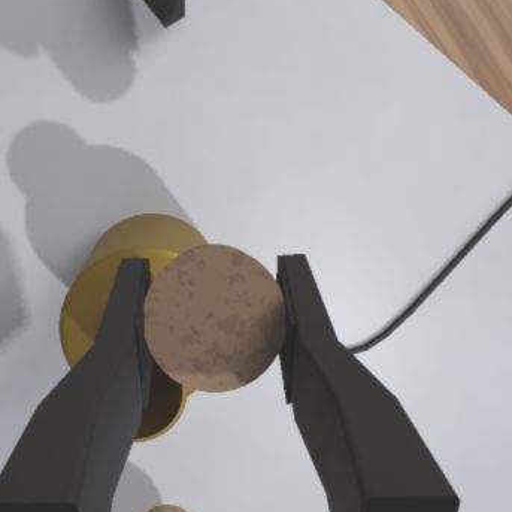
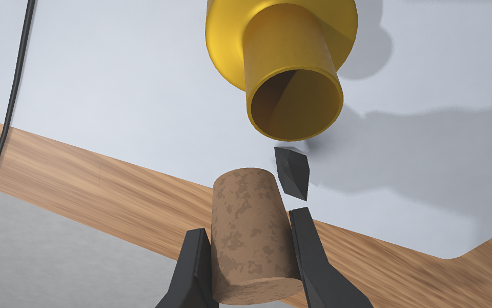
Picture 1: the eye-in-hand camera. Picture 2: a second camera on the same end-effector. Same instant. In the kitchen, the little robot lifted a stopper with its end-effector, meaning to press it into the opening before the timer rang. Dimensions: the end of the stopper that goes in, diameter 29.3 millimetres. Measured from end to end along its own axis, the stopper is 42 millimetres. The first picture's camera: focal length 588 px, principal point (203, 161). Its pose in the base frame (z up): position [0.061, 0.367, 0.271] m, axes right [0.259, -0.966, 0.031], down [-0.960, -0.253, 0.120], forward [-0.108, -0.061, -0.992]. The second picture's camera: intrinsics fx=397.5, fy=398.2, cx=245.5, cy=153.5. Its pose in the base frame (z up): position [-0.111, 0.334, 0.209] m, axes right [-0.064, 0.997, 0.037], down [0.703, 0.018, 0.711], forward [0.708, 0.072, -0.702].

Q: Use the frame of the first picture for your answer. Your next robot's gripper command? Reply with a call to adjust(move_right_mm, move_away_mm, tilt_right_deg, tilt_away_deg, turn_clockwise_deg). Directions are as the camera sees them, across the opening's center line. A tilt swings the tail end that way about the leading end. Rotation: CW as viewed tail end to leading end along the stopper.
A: adjust(-22.1, 32.9, 3, 11, 0)
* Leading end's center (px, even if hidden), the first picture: (213, 290)
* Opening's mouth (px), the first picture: (132, 392)
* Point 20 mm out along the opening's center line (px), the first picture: (126, 431)
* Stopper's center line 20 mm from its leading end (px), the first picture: (214, 302)
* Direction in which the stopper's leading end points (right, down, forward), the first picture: [0.01, 0.08, 1.00]
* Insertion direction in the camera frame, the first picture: [-0.03, -0.12, 0.99]
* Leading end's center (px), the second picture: (244, 184)
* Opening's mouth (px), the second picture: (295, 107)
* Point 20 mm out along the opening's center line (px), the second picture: (303, 149)
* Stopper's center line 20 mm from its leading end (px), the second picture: (250, 232)
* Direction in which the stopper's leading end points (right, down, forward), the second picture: [-0.12, -0.82, 0.56]
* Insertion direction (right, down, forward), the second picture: [-0.04, -0.71, 0.70]
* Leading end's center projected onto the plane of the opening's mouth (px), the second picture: (244, 179)
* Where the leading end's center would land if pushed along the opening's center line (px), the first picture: (213, 287)
